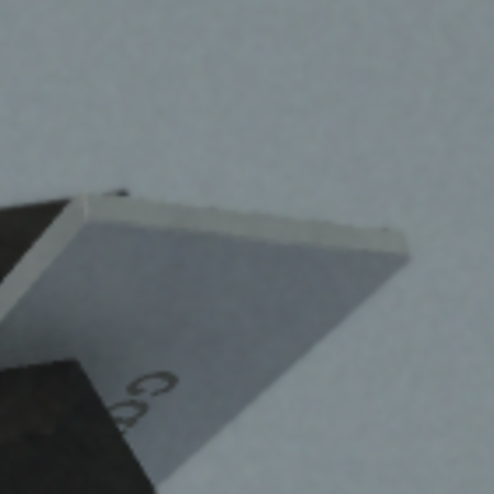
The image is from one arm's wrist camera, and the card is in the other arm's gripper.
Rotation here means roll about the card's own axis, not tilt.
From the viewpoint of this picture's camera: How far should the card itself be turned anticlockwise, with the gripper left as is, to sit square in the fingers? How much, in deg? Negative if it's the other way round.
-28
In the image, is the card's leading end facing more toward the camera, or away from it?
Toward
